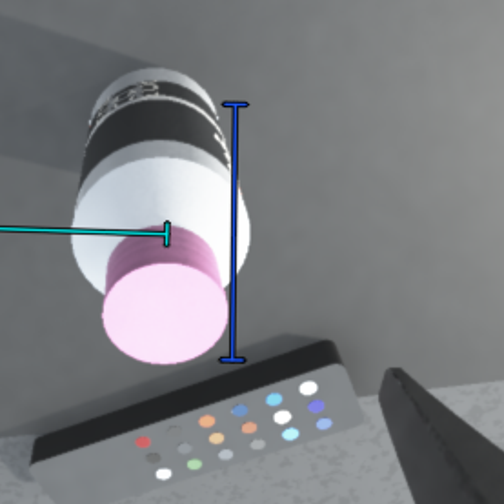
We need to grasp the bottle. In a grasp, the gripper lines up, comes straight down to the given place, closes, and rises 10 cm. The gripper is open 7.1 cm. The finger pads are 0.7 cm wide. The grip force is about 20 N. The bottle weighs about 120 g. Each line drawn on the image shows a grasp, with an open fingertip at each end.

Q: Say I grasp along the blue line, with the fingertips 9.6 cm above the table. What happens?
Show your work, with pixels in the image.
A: Open fingertips: (235, 104) and (232, 360)
Way in: clear.
The fingers overlap it by 1.7 cm from their tips.
They meet a corner or a slope.
That's too steep for friction to hold.
Answer: It slips out as the fingers close.
